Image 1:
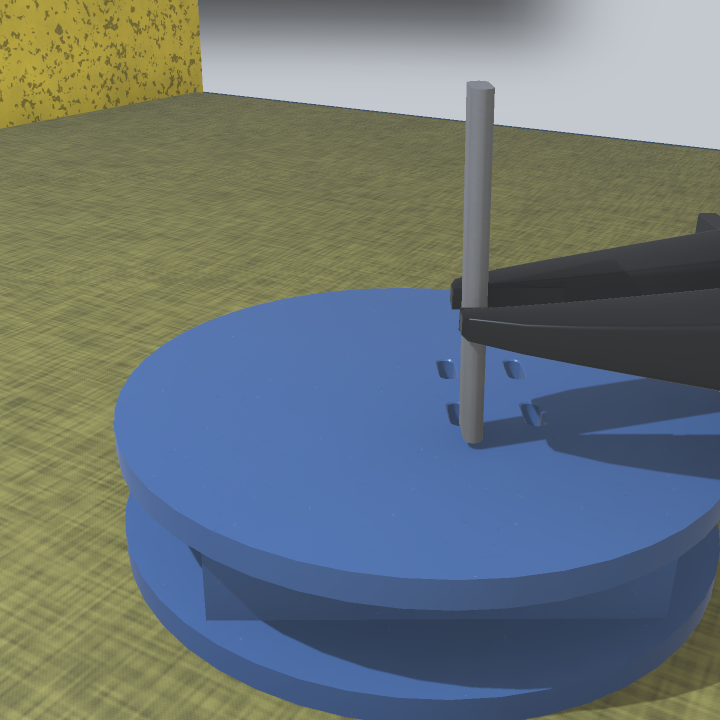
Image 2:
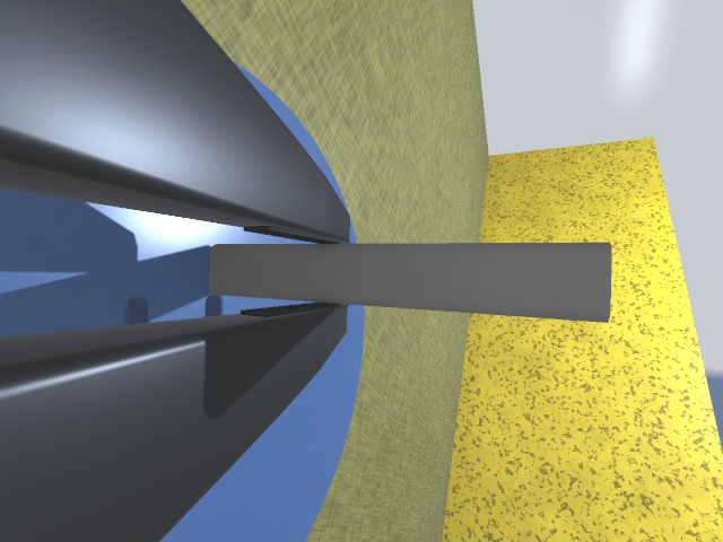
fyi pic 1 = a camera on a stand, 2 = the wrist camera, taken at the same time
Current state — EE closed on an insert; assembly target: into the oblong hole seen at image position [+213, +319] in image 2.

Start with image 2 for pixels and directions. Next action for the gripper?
Swing the insert's back end 2° towards the camera, pivoting on its leading end. Move the insert 12.7 mm down in the image and 2.6 mm away from the camera. Then push it straight in.
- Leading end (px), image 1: x=470, y=430
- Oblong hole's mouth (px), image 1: x=458, y=413
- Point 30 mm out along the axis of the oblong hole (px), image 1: x=465, y=306
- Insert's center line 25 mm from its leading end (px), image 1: x=473, y=338
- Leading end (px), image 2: x=216, y=269
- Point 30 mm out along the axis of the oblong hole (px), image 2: x=311, y=330
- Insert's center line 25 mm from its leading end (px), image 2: x=300, y=272
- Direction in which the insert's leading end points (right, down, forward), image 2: [-0.92, -0.03, 0.40]
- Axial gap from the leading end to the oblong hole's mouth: 1.9 mm
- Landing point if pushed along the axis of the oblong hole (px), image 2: x=211, y=269
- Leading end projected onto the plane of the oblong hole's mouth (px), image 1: x=470, y=437
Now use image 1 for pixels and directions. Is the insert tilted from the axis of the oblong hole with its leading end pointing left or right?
Right
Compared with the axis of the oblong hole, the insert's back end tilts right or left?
Left
